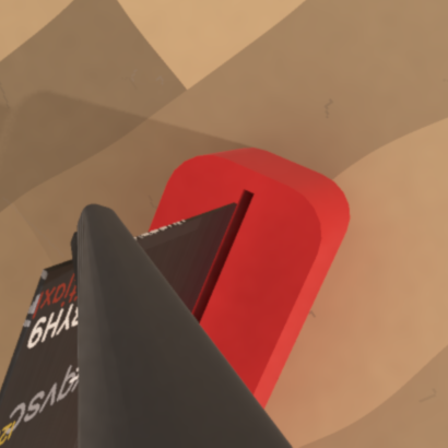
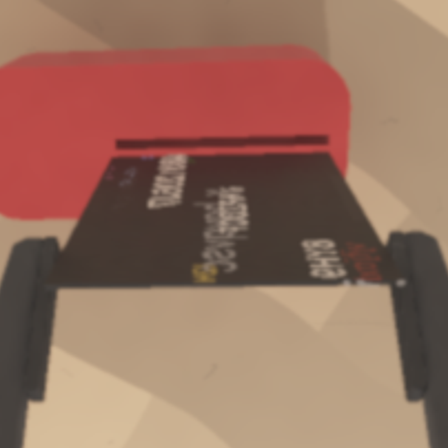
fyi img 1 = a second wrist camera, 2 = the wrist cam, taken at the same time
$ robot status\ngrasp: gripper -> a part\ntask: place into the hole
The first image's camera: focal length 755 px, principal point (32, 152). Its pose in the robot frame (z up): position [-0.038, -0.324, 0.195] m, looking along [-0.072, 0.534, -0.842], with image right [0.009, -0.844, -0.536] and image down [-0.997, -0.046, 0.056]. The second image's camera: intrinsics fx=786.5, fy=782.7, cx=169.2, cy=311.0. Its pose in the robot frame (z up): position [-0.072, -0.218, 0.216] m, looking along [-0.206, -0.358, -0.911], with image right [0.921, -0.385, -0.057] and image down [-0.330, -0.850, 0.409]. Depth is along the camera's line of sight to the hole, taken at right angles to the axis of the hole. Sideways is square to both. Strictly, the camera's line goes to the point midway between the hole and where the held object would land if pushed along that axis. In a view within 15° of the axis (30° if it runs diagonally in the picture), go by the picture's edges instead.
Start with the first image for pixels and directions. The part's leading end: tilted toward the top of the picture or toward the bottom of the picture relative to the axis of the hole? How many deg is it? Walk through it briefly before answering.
Leading end at (194, 302)
50 mm back along its center line: (99, 361)
If it were straight, that would be at (99, 361)
The difference has a component of 0.4 px toward the top of the picture
At about 5.52 px/mm, that's 0.4 / 5.52 = 0.1 mm
Its tail end leans asin(0.1 / 50) = 0° that way
So: 0°
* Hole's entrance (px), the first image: (207, 289)
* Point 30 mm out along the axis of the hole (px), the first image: (161, 317)
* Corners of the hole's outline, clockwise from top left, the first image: (243, 188), (254, 193), (173, 384), (164, 378)
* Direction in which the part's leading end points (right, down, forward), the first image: [0.54, -0.05, 0.84]
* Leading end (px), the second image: (219, 155)
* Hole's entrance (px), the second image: (221, 142)
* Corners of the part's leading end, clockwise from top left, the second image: (117, 155), (323, 151), (323, 154), (117, 159)
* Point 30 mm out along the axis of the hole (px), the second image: (221, 170)
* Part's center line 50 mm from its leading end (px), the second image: (220, 214)
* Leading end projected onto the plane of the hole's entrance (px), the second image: (219, 145)
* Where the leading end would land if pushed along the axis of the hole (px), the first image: (210, 292)
